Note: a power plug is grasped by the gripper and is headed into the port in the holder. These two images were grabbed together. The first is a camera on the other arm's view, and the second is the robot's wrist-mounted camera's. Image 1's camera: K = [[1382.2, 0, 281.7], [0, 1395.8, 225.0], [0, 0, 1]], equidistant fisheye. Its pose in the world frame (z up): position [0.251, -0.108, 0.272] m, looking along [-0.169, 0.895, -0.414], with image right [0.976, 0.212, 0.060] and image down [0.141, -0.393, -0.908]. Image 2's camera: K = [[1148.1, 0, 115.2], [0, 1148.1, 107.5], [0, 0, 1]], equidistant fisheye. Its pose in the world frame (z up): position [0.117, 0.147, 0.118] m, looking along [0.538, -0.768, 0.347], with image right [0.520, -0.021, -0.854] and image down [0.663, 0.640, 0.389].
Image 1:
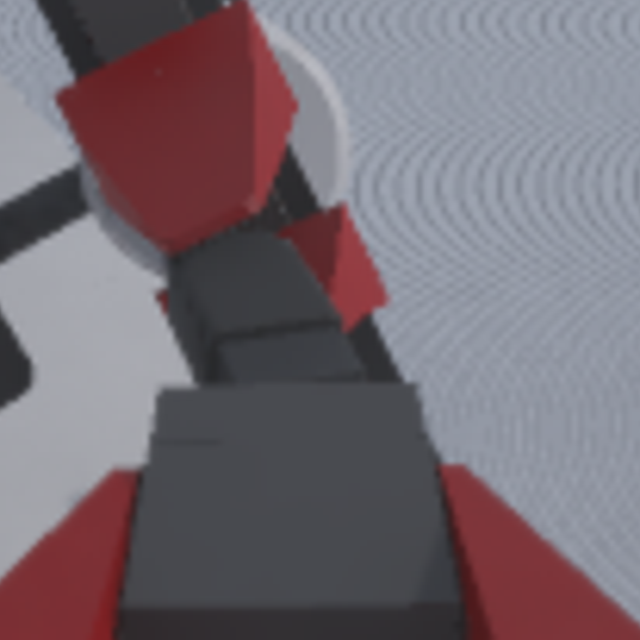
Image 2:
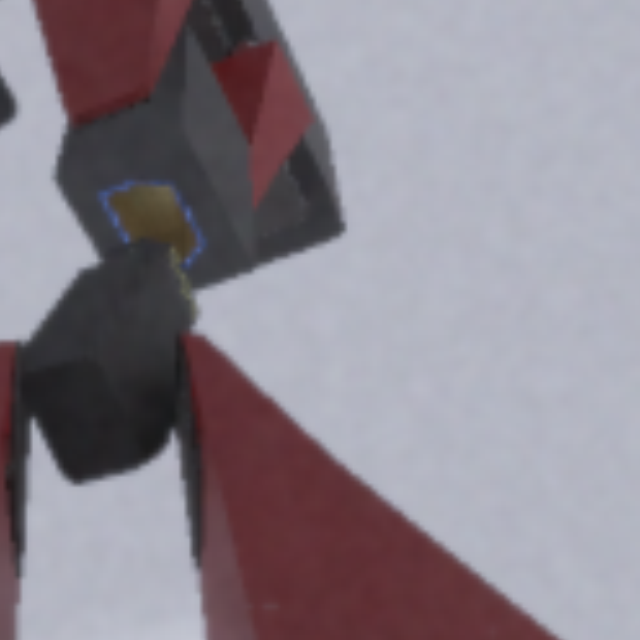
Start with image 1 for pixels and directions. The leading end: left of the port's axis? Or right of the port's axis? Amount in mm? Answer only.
Right, 2 mm
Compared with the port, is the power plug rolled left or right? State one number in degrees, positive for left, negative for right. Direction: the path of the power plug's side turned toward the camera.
0
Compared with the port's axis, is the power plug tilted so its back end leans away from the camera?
No
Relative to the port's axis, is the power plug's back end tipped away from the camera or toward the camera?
Toward
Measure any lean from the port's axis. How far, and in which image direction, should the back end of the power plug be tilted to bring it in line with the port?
16° to the right
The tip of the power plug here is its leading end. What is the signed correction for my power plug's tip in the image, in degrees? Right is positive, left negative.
-16°
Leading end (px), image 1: x=302, y=411
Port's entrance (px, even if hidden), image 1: x=289, y=471
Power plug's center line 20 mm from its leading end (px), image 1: x=259, y=336
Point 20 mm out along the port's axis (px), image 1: x=288, y=389
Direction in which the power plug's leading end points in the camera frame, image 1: [0.28, 0.39, -0.88]
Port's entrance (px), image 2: x=156, y=226
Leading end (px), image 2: x=157, y=287
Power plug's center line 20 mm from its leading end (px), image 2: x=125, y=344
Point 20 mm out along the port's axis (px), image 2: x=150, y=302
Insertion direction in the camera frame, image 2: [0.07, -0.46, 0.88]
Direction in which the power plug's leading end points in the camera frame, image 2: [0.25, -0.24, 0.94]
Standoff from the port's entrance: 14 mm
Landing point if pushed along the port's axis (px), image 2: x=161, y=234
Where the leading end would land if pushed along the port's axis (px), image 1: x=304, y=471
